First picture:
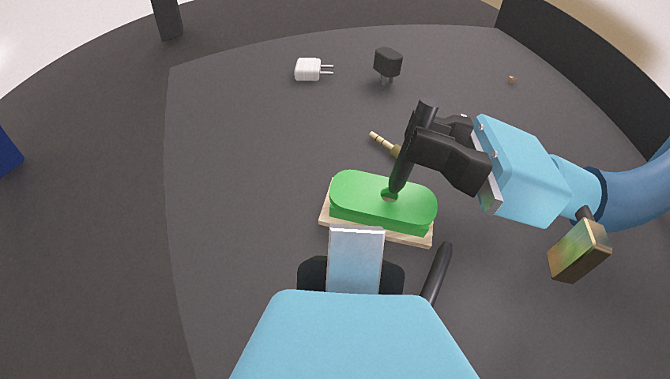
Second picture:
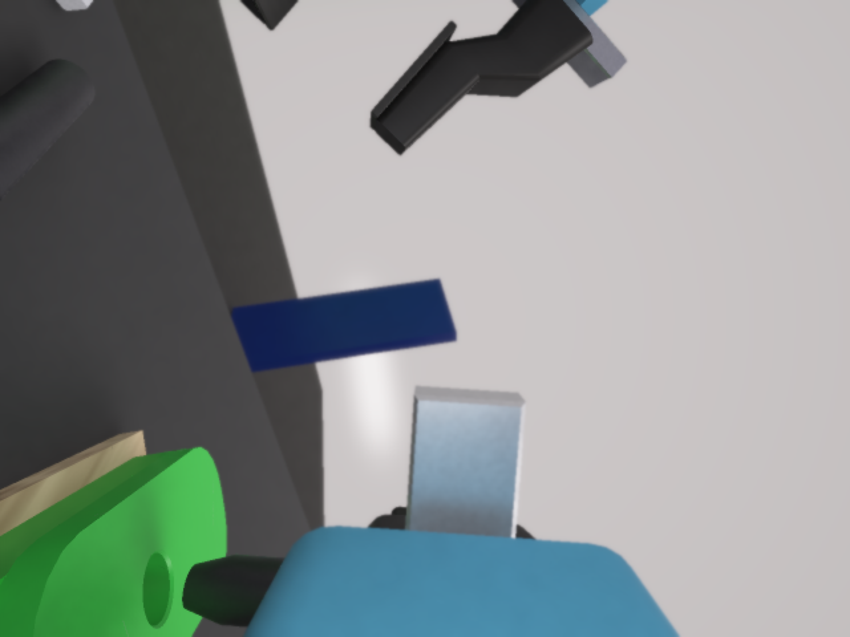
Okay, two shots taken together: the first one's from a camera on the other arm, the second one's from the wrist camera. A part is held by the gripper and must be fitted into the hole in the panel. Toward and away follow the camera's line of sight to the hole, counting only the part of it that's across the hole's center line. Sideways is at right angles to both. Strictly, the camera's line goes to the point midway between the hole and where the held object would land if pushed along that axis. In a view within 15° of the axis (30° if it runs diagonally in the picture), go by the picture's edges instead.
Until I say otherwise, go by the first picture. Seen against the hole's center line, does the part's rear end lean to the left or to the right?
right

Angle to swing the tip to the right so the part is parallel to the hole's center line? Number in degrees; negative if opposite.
+4

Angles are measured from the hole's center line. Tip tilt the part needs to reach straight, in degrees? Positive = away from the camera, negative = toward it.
+13°

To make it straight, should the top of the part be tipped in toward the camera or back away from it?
It should be tipped 13 degrees in toward the camera.

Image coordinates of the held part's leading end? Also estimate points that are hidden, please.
[393, 189]

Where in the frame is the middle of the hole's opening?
[389, 194]

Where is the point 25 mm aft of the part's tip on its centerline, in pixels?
[404, 163]

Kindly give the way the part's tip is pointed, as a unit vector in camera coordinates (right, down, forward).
[-0.18, 0.71, 0.68]

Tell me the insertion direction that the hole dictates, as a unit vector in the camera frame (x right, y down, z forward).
[-0.04, 0.59, 0.81]

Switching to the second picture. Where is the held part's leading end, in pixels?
[191, 586]

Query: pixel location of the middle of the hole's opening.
[159, 587]

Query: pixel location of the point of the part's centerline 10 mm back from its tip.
[242, 589]

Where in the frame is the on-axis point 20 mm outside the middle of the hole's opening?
[260, 569]

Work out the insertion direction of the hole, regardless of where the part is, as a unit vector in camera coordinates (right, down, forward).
[-0.99, 0.15, -0.08]

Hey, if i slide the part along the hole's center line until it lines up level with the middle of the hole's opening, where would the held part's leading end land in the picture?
[155, 592]

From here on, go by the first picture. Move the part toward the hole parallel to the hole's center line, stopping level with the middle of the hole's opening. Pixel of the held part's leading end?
[391, 195]

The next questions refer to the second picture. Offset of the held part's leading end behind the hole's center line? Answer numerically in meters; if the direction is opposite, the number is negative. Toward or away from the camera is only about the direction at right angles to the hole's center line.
-0.0015

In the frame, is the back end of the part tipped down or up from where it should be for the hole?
down

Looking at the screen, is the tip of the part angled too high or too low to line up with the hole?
Too high
